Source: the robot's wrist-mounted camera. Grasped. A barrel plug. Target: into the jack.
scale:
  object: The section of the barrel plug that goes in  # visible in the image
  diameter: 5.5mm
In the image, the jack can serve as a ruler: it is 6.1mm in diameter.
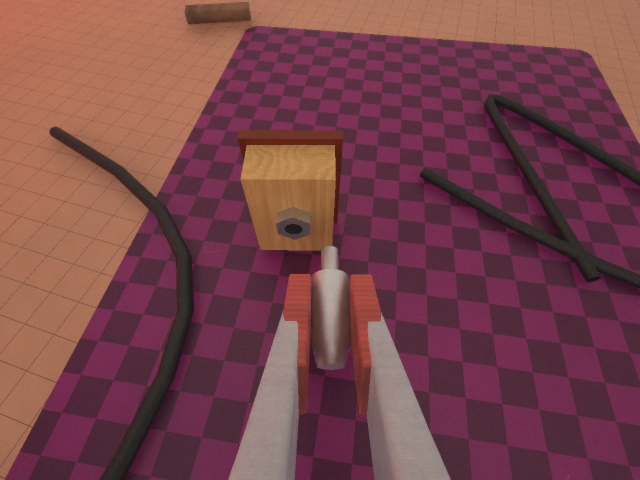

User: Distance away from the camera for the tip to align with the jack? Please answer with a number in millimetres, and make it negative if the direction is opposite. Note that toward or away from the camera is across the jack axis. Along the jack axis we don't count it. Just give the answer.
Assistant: -3.1
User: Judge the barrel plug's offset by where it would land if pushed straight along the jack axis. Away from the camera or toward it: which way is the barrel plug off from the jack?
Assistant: away
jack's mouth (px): [293, 229]
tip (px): [329, 248]
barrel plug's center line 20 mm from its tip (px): [330, 304]
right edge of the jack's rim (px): [302, 229]
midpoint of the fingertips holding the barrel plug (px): [330, 294]
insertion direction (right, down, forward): [0.01, -0.84, 0.55]
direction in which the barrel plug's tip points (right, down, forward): [0.01, -0.84, 0.55]
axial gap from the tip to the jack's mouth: 5.4 mm
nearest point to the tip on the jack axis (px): [292, 242]
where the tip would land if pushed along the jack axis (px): [329, 235]
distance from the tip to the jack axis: 12.8 mm
